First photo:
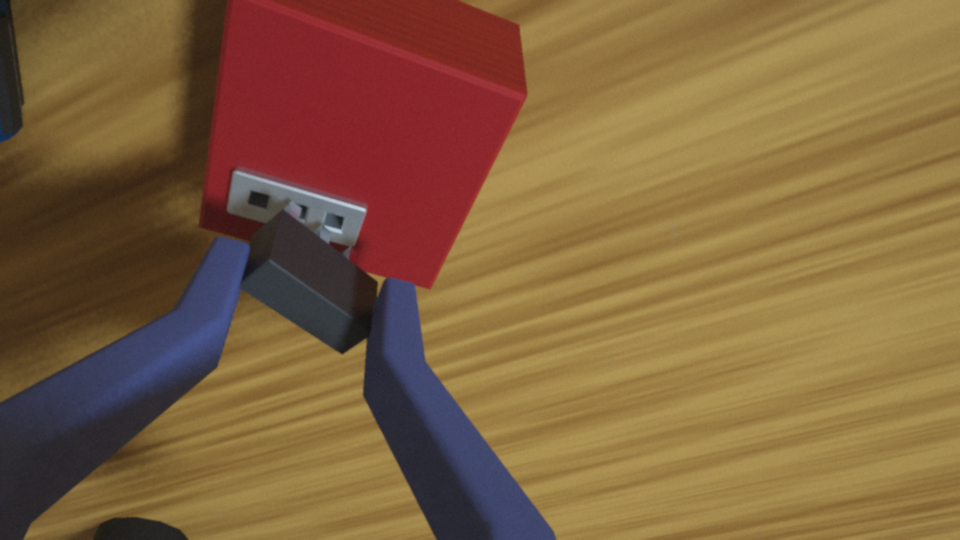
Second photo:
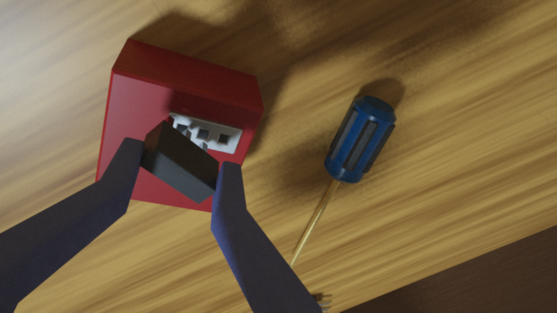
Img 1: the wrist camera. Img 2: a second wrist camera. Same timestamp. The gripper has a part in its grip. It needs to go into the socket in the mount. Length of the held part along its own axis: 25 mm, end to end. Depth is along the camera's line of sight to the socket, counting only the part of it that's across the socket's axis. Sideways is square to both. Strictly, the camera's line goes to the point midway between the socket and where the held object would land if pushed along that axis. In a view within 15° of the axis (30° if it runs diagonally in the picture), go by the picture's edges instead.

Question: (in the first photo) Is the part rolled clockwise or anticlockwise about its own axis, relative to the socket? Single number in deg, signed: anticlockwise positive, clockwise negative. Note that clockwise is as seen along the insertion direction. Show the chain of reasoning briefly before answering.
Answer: Across its leading end, its midline runs from (288, 204) to (354, 255)
Matched to the socket, that would run from (278, 219) to (365, 241)
So it's rolled about 29° clockwise
Answer: -29
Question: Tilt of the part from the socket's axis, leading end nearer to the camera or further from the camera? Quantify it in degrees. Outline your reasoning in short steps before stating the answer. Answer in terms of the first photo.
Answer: Leading end at (322, 231)
20 mm back along its center line: (311, 294)
If it were straight, that would be at (305, 299)
The difference has a component of 6.5 px nearer to the camera
At about 3.53 px/mm, that's 6.5 / 3.53 = 1.8 mm
Its tail end leans asin(1.8 / 20) = 5° that way, so its leading end points further from the camera
Answer: Further, 5°
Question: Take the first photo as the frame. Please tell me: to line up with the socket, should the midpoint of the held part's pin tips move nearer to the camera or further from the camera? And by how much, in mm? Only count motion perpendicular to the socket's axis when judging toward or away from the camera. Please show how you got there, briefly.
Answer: The first photo: leading end at (322, 231), socket at (296, 212)
The second photo: leading end at (187, 132), socket at (203, 134)
Let g be the gap along the axis, d the offset away from the first photo's camera, and s the offset to the right in the first photo
s ≈ 6.3 mm
In the first photo it looks 2.2 mm out along the axis: 0.66 g + 0.75 d - 0.02 s = 2.2
In the second photo it looks -0.6 mm out along the axis: 0.54 g - 0.82 d - 0.2 s = -0.6
Solving: g = 2.5 mm, d = 0.9 mm
Answer: Nearer, 0.9 mm
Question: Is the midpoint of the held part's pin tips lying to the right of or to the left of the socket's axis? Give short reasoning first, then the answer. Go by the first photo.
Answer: Leading end at (322, 231), socket at (296, 212)
Gap along the axis ≈ 2.5 mm
Pushed straight in, it lands at (324, 223)
Its miss has a component of 30.3 px to the right
Scale that way ≈ 4.85 px/mm
Offset = 30.3 / 4.85 = 6.2 mm
Answer: Right
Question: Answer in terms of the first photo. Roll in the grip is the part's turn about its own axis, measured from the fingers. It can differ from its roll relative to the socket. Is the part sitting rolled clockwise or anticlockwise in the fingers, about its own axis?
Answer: Clockwise
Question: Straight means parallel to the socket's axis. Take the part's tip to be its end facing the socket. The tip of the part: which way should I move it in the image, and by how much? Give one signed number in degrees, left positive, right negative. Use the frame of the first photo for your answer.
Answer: -2°
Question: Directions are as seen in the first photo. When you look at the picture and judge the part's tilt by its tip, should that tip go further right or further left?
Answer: The tip should go further right.
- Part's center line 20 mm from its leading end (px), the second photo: (180, 169)
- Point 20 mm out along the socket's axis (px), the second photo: (202, 166)
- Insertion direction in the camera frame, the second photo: [-0.15, -0.58, 0.80]
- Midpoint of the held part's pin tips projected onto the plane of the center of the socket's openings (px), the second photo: (187, 128)
